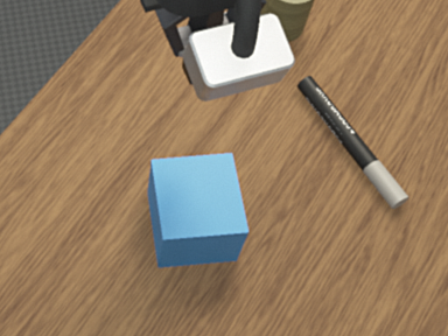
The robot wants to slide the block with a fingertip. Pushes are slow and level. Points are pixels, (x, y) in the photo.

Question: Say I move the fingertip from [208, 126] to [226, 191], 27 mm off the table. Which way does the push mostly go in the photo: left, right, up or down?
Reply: down

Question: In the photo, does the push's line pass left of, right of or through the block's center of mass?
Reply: Right of it

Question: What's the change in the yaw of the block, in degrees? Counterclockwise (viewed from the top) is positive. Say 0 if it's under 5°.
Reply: -22
